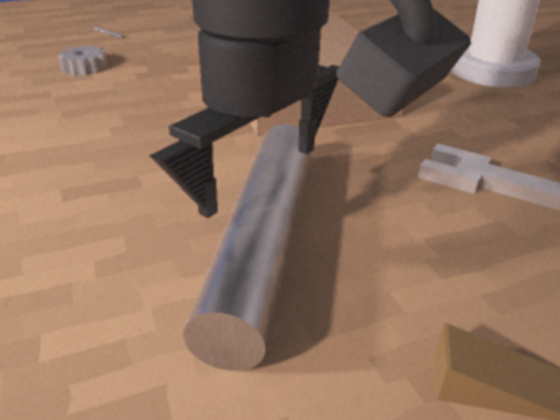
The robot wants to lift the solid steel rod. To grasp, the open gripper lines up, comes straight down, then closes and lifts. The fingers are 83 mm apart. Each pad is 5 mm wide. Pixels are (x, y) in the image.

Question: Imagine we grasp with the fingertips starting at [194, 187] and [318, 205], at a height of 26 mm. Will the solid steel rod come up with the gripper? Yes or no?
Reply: No
